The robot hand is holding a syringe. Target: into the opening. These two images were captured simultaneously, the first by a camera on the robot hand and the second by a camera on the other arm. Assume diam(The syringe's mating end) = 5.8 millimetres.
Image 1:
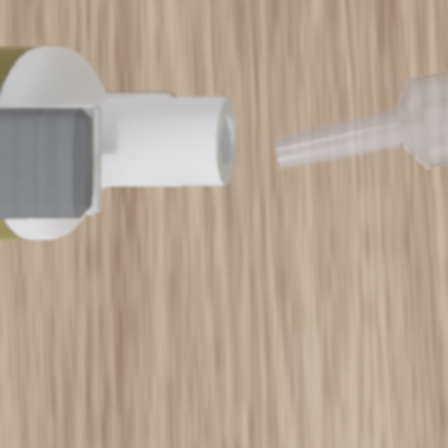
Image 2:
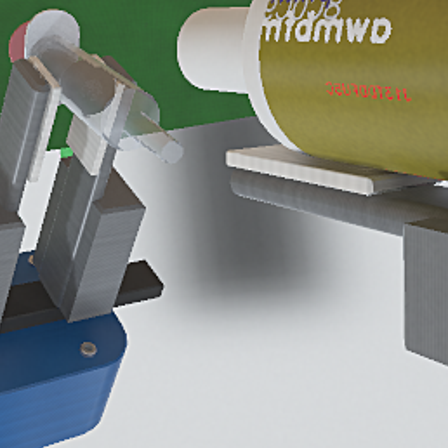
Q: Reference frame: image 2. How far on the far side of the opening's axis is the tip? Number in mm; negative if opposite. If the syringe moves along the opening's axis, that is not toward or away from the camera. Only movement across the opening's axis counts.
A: +3.5

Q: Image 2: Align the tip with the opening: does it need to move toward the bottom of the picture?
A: No

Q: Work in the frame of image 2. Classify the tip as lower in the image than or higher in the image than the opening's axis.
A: Lower

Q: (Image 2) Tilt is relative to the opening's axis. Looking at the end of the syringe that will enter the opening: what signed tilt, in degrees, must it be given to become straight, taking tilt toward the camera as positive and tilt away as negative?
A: -9°

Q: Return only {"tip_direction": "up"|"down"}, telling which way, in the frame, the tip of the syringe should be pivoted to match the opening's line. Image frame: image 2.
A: {"tip_direction": "up"}

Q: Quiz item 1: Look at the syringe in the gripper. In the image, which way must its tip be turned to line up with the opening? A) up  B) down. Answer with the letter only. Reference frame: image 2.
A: A
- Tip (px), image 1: (276, 153)
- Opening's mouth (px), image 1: (227, 141)
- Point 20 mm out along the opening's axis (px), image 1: (345, 140)
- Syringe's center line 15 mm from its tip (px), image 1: (376, 132)
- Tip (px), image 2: (172, 152)
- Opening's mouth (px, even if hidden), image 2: (209, 48)
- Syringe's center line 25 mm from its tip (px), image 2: (124, 115)
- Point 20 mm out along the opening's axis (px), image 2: (146, 46)
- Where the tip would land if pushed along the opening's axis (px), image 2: (211, 160)
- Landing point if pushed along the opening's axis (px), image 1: (192, 154)
